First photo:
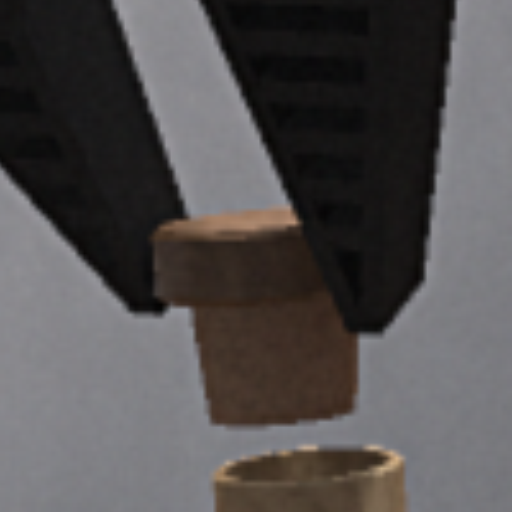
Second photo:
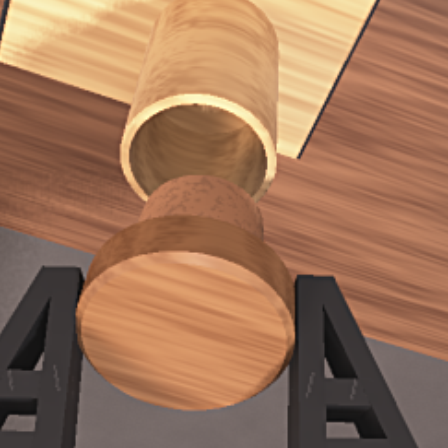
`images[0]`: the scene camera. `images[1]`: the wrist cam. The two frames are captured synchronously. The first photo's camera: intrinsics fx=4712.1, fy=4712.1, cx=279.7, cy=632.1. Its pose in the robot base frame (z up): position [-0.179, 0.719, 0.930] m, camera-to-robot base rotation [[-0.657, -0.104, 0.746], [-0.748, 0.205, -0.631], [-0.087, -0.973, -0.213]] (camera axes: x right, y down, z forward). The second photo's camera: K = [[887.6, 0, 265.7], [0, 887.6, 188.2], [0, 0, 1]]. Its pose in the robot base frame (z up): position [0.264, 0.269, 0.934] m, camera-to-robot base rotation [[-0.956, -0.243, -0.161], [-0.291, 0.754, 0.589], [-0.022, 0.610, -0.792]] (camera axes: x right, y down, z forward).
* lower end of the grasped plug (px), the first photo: (283, 415)
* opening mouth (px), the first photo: (307, 464)
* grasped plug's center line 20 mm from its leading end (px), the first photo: (269, 251)
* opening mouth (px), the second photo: (198, 162)
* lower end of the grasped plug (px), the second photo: (202, 224)
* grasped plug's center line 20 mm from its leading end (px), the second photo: (187, 319)
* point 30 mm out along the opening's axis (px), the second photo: (178, 304)
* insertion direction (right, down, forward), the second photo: [0.02, -0.61, 0.79]
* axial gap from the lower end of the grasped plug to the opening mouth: 7.4 mm
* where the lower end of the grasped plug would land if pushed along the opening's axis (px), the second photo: (206, 193)
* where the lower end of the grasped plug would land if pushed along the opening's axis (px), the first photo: (288, 474)

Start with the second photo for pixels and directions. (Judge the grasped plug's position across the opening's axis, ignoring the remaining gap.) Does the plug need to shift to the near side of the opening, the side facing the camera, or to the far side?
near

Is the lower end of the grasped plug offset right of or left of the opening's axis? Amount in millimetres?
right, 1.9 mm

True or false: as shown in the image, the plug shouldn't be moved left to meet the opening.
False

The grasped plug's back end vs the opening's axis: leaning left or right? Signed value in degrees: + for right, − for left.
-1

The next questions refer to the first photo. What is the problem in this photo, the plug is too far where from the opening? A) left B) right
A

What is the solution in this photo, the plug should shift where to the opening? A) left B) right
B
